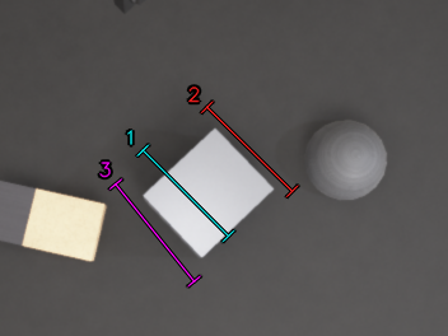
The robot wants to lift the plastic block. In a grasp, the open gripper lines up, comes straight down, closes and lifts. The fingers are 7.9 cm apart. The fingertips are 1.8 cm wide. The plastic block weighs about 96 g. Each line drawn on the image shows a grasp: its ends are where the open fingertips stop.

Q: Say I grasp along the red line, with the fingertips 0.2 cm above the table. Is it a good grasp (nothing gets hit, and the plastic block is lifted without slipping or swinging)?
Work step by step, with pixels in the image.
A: Open fingertips: (207, 107) and (292, 191)
Way in: clear.
Between the pads: nothing. They close 0.3 cm to the side of it.
Answer: No
